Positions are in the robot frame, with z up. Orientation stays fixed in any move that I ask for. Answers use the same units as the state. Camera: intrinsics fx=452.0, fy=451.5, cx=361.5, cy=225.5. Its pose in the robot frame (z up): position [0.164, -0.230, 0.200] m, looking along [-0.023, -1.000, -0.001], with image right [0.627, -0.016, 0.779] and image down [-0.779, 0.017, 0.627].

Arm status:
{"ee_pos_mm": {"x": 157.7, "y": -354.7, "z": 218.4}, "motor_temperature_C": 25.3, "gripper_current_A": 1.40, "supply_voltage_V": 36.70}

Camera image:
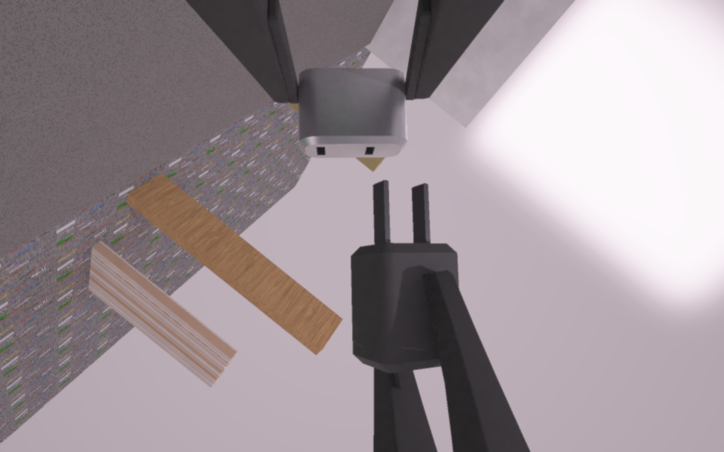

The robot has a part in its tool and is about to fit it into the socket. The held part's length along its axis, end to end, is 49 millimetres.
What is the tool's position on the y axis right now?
-354.7 mm
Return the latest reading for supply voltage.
36.70 V
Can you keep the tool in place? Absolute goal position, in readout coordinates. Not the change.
{"x": 157.7, "y": -354.7, "z": 218.4}
